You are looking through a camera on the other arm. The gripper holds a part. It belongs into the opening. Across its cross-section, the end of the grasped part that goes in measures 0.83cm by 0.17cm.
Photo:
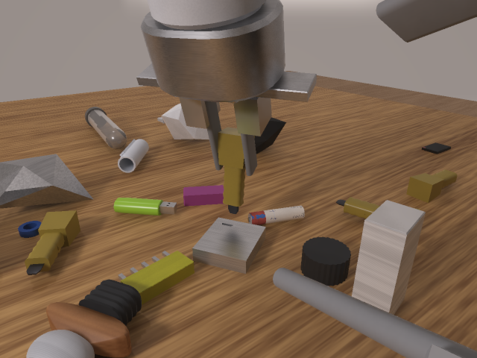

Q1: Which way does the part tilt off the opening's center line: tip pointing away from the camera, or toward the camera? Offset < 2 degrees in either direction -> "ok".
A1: Toward

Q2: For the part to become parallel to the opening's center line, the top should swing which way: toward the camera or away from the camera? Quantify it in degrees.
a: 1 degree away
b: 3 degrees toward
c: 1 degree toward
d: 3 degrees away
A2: b

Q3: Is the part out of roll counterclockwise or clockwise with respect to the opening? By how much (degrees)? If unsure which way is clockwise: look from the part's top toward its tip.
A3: Unclear from this view: probably between 19 degrees clockwise and 20 degrees counterclockwise. A closer look or another angle would help.

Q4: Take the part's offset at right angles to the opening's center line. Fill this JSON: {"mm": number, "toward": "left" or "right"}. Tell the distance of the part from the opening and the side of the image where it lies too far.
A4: {"mm": 4.1, "toward": "right"}

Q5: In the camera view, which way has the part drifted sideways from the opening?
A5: To the right

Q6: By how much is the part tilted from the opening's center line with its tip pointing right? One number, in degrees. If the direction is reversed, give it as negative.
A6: -3

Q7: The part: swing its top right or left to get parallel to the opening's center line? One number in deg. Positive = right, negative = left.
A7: -3
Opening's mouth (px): x=227, y=224
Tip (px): x=232, y=213
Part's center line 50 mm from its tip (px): x=235, y=147
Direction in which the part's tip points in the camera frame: [-0.05, 0.93, 0.36]
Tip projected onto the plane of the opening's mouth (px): x=232, y=222
